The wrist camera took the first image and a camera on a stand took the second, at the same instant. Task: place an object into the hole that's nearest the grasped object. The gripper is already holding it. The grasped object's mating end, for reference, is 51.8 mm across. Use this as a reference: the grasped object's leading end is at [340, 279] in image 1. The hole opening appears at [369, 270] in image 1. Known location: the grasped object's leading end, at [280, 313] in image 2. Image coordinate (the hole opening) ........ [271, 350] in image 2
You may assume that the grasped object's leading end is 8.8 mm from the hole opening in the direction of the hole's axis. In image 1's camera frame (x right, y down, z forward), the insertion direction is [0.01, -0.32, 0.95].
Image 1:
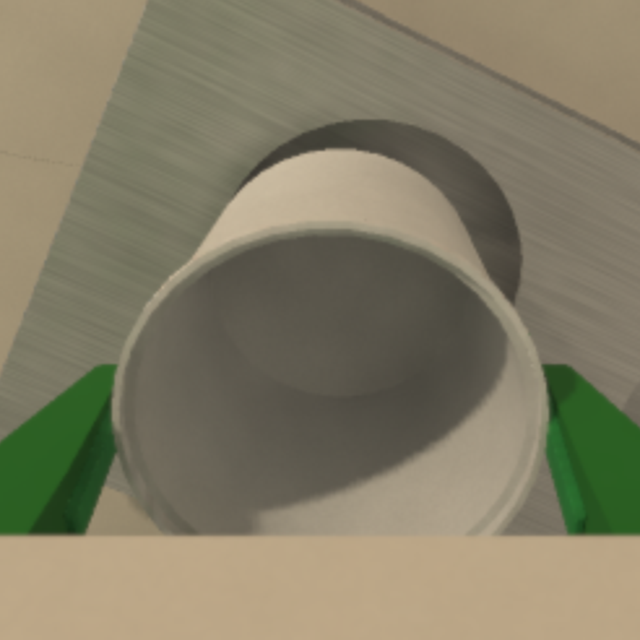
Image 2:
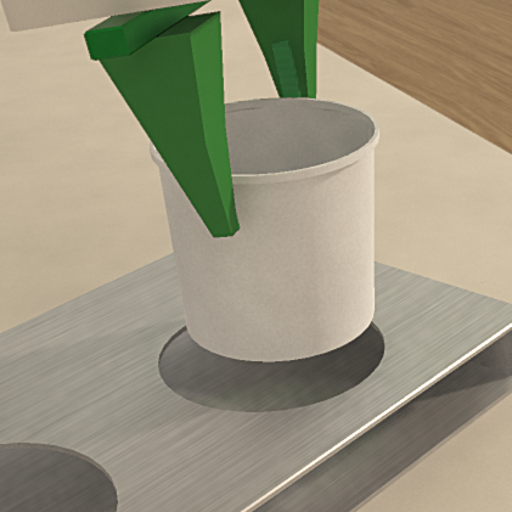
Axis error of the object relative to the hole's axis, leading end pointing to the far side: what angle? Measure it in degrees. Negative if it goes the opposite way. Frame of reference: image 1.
1
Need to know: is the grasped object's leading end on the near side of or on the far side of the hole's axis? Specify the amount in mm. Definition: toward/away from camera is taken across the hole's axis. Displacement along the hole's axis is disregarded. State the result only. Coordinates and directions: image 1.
Near side, 1 mm
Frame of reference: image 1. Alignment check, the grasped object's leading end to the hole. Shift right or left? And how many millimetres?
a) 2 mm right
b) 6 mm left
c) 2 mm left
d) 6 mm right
d
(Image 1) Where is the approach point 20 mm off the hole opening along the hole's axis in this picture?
[369, 311]
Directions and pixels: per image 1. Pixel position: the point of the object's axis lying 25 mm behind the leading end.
[336, 337]
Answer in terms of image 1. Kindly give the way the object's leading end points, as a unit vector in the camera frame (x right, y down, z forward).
[0.00, -0.31, 0.95]
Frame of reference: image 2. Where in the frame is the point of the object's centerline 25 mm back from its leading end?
[272, 230]
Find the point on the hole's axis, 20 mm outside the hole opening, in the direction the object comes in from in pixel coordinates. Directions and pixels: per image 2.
[264, 285]
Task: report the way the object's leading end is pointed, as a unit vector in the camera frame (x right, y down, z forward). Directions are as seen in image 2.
[0.06, 0.88, 0.46]
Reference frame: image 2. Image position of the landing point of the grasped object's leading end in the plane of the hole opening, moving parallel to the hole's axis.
[282, 341]
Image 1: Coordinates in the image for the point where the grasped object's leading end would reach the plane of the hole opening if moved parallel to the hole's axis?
[342, 263]
